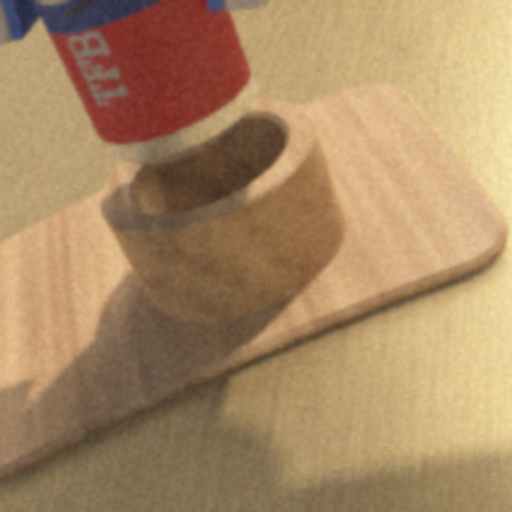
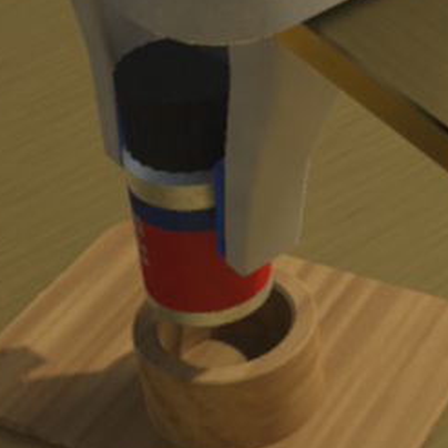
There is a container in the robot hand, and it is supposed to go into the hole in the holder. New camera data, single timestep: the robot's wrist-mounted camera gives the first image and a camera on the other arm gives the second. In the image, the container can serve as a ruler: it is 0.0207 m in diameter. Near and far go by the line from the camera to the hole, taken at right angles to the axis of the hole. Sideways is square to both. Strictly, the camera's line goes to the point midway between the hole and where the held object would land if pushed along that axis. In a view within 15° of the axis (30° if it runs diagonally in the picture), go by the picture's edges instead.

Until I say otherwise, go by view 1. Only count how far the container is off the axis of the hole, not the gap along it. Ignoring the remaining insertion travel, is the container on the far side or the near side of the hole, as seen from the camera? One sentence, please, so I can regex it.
It is on the near side.
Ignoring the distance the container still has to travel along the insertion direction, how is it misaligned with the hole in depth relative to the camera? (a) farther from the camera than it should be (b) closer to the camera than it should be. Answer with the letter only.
b
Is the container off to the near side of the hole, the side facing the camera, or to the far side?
near
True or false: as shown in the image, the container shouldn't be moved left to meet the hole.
True
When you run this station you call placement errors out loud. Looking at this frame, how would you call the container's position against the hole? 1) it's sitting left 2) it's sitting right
1
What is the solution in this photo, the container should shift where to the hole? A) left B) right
B
